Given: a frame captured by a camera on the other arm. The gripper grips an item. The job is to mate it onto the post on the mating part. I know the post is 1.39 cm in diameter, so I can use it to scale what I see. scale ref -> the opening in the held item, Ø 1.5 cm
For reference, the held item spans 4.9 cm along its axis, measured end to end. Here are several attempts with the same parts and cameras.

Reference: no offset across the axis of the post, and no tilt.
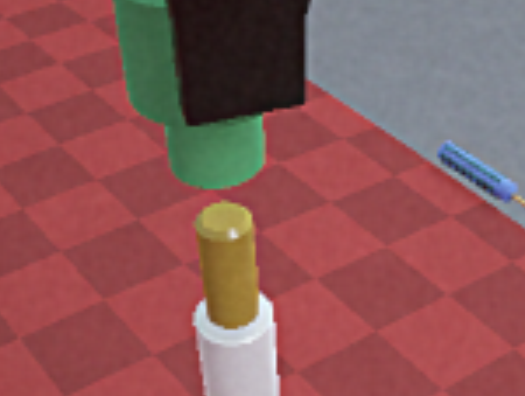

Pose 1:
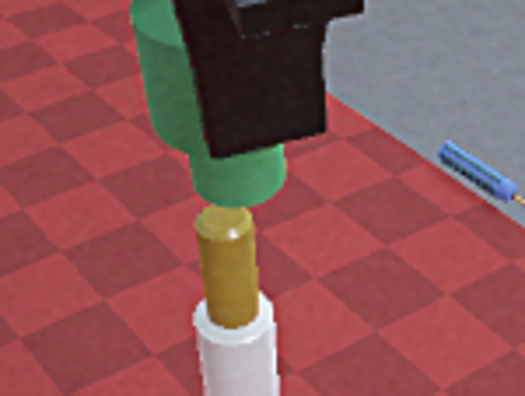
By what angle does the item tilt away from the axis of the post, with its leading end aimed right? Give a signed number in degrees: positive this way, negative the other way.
+1
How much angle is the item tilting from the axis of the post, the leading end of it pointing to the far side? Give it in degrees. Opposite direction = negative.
+4
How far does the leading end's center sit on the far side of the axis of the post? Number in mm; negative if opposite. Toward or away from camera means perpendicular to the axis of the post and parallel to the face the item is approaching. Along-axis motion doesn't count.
+1.0

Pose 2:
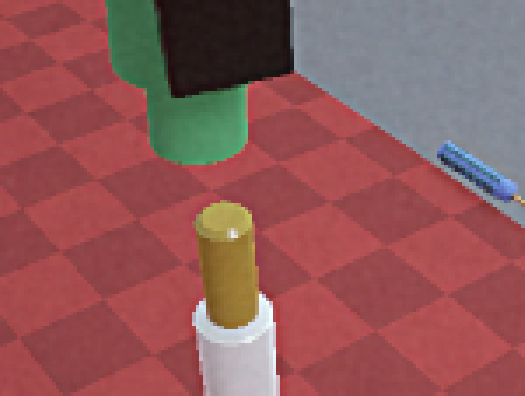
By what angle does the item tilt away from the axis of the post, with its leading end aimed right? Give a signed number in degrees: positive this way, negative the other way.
-3
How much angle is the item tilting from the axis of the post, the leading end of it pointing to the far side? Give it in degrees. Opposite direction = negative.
-4
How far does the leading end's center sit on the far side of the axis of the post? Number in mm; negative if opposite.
-1.5

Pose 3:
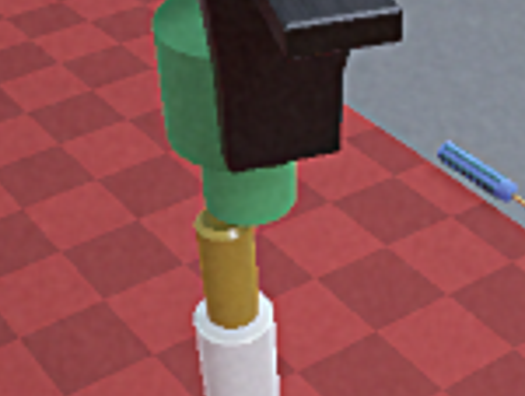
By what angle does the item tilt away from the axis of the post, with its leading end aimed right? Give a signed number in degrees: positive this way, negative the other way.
-1
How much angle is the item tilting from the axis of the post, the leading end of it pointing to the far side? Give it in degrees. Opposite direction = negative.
0
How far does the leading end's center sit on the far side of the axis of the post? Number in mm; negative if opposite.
+1.6

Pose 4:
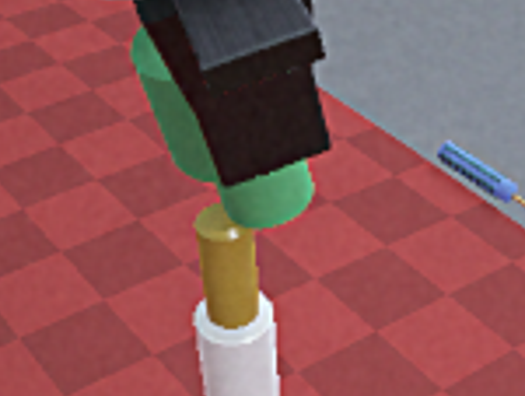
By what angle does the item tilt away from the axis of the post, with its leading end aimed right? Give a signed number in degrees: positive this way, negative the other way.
+11
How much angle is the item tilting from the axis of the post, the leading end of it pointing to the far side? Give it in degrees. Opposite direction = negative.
+2
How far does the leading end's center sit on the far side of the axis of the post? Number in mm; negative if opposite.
+2.6

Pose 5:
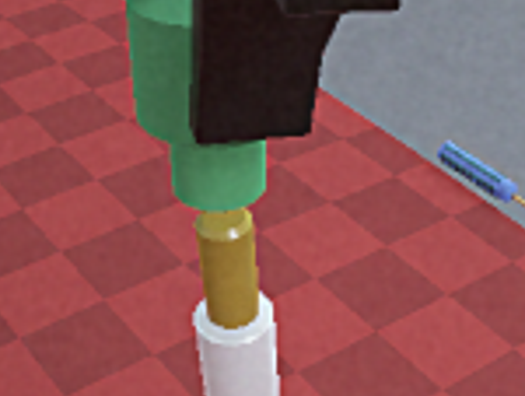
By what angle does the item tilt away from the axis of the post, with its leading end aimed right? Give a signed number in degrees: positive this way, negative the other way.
-3
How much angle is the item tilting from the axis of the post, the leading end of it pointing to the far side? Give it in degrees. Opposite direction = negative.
-4
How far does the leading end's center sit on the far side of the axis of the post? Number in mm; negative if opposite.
+0.3

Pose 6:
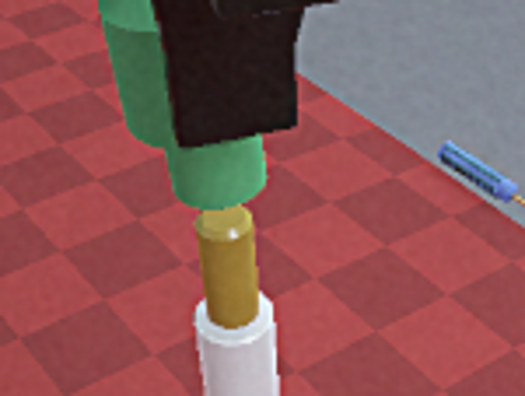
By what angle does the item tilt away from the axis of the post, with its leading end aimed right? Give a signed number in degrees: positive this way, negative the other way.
+4
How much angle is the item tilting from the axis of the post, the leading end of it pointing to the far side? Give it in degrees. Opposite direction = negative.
-2
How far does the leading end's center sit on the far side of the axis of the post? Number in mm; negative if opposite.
-2.2
